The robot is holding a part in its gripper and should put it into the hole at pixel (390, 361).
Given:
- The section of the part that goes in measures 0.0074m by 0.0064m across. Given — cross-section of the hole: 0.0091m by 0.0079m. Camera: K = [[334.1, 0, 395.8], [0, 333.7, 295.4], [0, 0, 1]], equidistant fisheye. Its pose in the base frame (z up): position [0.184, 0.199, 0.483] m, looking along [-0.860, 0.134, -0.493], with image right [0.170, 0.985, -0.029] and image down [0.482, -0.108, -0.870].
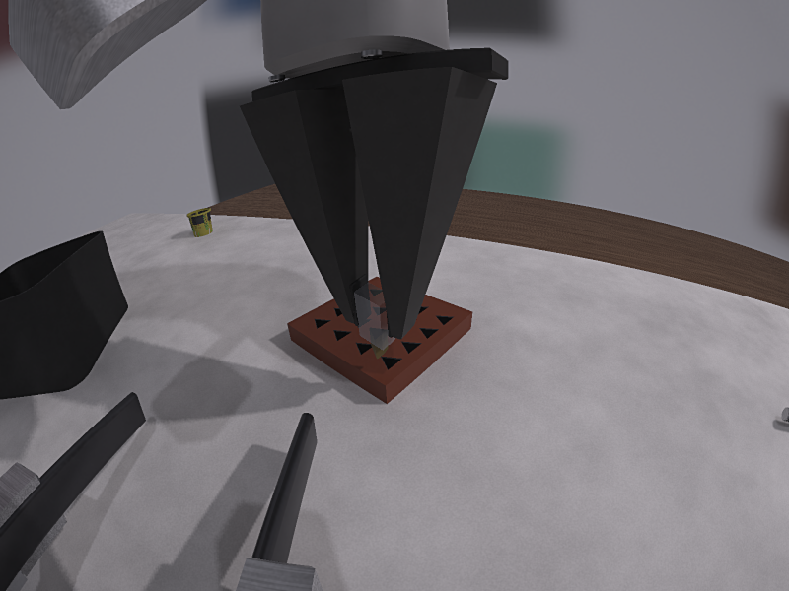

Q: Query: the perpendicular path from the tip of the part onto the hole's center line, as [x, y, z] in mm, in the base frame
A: [-3.7, 5.2, 0.0]

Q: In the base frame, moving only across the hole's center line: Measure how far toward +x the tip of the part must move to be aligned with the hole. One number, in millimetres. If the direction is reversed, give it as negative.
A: -3.7

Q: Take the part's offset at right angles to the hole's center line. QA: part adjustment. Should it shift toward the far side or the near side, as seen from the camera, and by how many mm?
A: Far side, 4.2 mm

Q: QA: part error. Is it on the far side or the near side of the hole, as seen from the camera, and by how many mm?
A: Near side, 4.2 mm

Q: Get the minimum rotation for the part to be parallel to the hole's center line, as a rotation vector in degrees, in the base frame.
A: [-1, -10, 0]

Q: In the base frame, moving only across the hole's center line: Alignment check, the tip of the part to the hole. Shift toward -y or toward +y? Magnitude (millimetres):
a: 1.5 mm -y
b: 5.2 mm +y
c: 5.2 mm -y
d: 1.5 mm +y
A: b

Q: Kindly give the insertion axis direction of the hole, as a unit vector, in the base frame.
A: [0.00, 0.00, -1.00]

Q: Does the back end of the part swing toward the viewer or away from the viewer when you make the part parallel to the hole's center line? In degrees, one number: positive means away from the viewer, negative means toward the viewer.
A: 9.7

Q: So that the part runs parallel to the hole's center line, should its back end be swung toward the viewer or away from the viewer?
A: away

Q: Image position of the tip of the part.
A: (378, 354)

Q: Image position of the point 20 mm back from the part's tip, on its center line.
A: (375, 320)

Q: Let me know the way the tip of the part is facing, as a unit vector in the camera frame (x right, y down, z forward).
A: [0.02, 0.77, 0.63]

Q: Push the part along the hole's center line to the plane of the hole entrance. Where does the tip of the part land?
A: (380, 368)

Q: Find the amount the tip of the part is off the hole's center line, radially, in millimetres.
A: 6.4
